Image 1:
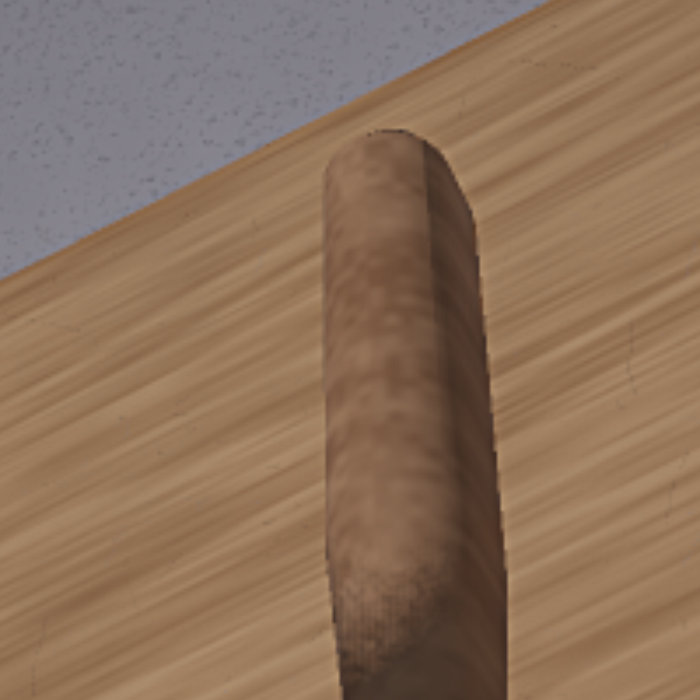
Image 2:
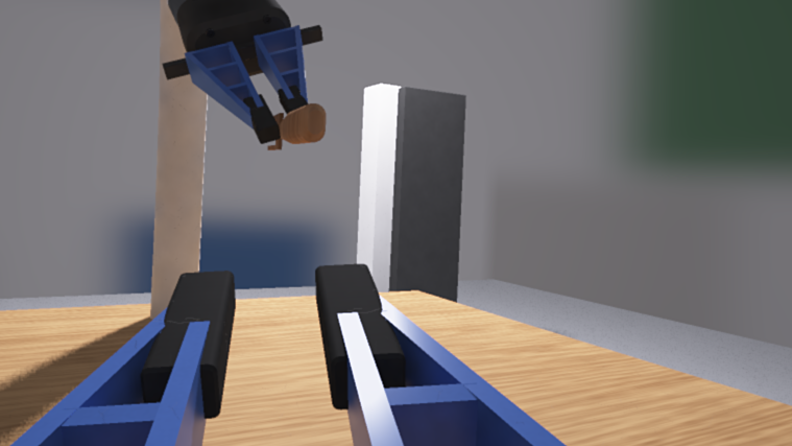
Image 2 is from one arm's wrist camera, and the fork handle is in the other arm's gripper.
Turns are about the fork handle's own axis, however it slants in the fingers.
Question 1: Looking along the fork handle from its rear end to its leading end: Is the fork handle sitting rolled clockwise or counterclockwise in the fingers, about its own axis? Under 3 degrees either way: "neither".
Counterclockwise
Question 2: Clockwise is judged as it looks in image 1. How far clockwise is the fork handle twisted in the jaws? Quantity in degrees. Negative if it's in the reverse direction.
-19
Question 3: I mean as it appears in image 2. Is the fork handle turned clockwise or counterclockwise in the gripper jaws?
Clockwise
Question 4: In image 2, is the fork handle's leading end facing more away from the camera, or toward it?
Toward
